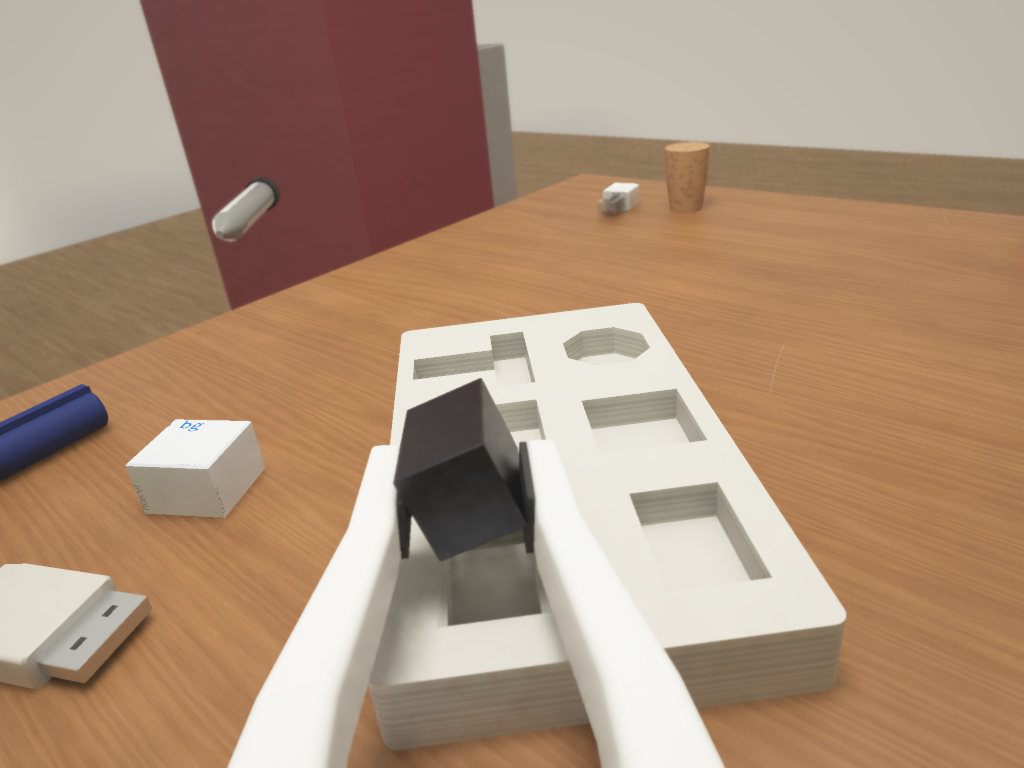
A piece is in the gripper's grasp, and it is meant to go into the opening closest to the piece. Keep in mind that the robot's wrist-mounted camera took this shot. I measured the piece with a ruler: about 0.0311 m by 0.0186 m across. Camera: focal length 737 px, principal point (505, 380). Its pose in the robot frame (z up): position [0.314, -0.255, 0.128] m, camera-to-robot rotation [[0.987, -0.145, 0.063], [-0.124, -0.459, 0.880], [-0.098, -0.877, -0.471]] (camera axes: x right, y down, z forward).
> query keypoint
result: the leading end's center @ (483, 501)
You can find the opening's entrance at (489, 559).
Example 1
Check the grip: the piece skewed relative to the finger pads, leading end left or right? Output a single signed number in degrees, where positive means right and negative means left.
24

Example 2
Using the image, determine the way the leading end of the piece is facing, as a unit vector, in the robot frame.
[0.31, -0.11, -0.94]

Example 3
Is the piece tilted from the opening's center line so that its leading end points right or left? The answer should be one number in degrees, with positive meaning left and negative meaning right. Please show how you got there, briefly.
Leading end at (483, 501)
20 mm back along its center line: (440, 425)
If it were straight, that would be at (471, 420)
The difference has a component of 31.6 px left
At about 5.01 px/mm, that's 31.6 / 5.01 = 6.3 mm
Its top leans asin(6.3 / 20) = 18° that way, so its leading end points right
Answer: -18

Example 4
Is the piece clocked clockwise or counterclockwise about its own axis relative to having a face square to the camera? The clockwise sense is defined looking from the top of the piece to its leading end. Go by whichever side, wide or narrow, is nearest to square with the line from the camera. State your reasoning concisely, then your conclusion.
Across its leading end, its midline runs from (443, 517) to (523, 484)
Square to the camera, that would run from (444, 523) to (521, 479)
So it's rolled about 14° clockwise
Answer: clockwise

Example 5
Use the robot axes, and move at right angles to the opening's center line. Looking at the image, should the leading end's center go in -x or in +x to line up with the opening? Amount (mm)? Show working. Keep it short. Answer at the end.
Move right ≈ -0.5 mm, along [1.00, -0.01, 0.00]
Move away from the camera ≈ -1.1 mm, along [0.01, 1.00, 0.00]
x: -0.5 × 1.0 + -1.1 × 0.01 = -0.5 mm
Answer: -x, 0.5 mm

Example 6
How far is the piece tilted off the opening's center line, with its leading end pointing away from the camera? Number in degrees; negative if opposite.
-6

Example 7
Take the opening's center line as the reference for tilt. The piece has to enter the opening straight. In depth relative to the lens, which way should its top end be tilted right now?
Toward the lens

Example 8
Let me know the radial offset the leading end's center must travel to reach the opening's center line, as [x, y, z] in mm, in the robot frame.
[-0.5, -1.1, 0.0]

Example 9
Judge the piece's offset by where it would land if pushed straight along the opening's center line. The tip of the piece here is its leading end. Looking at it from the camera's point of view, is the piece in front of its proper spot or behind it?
behind

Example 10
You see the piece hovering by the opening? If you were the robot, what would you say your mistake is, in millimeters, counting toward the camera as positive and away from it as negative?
-1.1 mm

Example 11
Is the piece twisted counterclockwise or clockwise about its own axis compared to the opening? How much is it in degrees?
clockwise, 1°

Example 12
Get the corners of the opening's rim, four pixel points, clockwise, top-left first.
(444, 519), (524, 508), (541, 606), (446, 619)

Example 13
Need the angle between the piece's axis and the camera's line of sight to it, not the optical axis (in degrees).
61°

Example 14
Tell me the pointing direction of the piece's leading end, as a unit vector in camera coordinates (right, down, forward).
[0.42, 0.83, 0.37]

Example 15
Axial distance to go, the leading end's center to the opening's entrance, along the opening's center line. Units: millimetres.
14.9 mm

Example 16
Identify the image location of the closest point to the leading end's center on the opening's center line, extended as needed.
(481, 505)

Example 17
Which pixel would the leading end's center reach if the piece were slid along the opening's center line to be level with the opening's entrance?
(490, 555)
